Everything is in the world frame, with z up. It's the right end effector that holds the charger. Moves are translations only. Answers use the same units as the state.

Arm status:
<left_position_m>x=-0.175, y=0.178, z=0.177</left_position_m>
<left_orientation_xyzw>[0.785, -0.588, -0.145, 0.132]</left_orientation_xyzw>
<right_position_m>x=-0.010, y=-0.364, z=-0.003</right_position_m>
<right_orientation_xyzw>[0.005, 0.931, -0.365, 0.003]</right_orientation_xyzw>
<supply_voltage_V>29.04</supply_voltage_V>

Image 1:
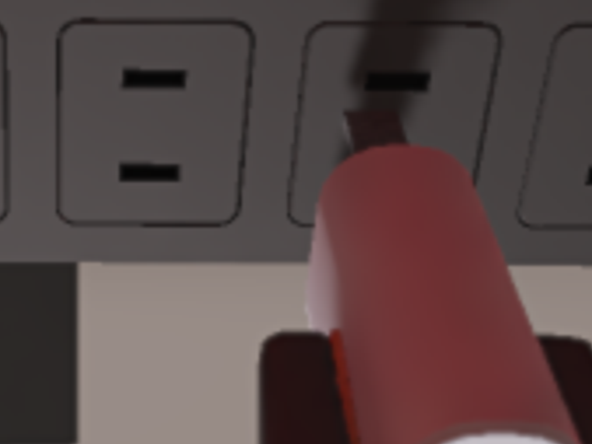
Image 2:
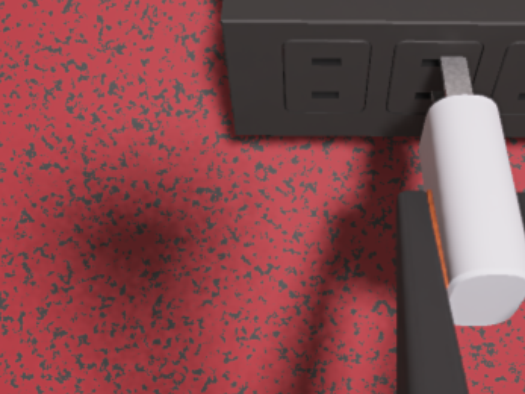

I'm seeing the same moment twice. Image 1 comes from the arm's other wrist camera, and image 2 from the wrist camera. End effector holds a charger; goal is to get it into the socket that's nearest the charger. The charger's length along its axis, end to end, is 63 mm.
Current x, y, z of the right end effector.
x=-0.010, y=-0.364, z=-0.003
